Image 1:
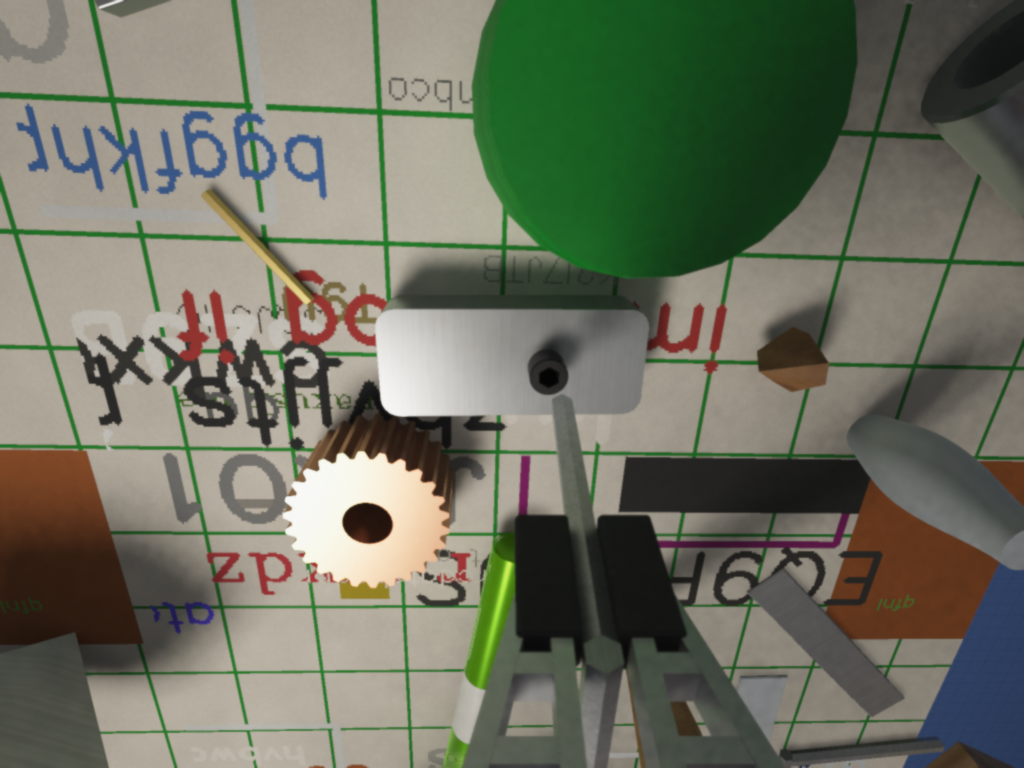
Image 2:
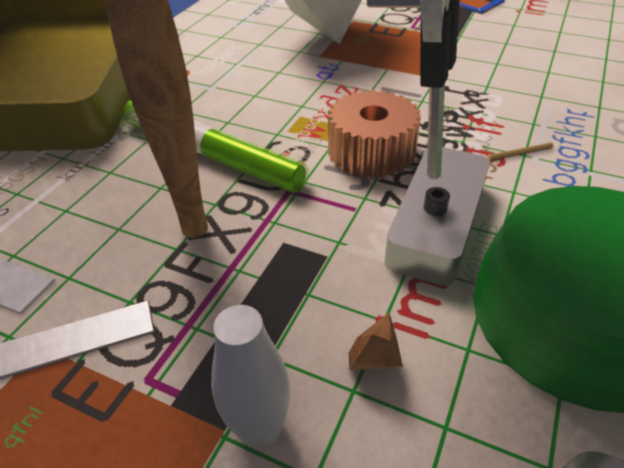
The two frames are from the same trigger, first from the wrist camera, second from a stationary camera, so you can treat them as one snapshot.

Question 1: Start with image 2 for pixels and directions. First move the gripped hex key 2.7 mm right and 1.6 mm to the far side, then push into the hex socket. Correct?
Not yet. Tilt the gripped hex key's back end 7° right and 3° to the near side, pivoting on its tip. Then make that move, and guide it straight in.

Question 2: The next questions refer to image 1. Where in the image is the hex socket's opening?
(549, 377)

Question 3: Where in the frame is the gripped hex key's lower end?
(561, 403)

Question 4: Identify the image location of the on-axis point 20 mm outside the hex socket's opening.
(559, 412)

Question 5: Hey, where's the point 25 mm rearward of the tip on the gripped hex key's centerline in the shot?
(571, 470)

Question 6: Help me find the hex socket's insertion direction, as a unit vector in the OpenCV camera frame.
[-0.04, -0.38, 0.92]

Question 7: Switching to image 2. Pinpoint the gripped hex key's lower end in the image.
(434, 176)

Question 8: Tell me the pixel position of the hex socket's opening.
(437, 193)

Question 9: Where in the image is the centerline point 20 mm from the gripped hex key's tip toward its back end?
(435, 129)

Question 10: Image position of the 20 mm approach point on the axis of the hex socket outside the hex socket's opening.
(445, 152)

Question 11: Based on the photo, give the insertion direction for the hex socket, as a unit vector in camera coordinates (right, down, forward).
[0.03, 0.71, 0.70]

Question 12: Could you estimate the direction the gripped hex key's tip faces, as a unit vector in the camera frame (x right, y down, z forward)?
[0.12, 0.76, 0.63]

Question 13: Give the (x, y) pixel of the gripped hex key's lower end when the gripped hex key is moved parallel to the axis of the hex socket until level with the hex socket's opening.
(430, 195)

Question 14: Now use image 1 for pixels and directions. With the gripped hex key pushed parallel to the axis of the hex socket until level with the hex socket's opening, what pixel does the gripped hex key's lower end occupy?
(556, 386)

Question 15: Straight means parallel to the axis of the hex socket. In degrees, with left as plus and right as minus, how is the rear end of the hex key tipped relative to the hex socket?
+4°

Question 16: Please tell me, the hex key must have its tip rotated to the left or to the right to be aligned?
To the left.
